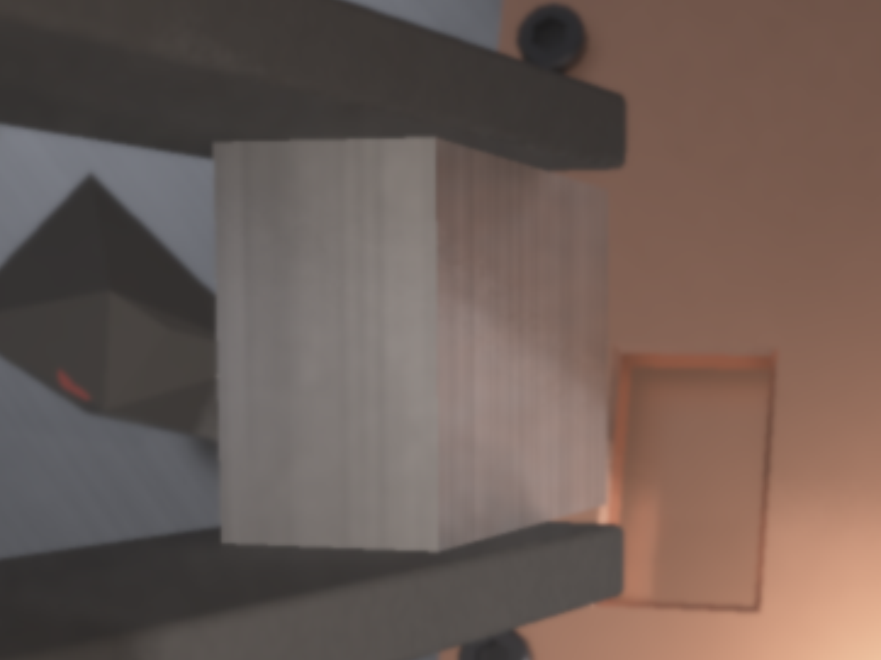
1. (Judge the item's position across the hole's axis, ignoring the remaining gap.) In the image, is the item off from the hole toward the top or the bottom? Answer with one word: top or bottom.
top

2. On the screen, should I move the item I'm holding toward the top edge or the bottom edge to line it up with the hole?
bottom

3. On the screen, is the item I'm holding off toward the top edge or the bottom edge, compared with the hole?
top

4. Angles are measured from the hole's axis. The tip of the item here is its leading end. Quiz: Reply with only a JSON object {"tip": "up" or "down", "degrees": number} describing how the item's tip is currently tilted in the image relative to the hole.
{"tip": "up", "degrees": 16.6}

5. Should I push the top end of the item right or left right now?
Right

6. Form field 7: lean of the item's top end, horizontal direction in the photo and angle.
Left, 4.5°

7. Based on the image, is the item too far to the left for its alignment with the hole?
Yes

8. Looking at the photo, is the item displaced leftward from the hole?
Yes

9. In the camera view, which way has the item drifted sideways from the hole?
To the left
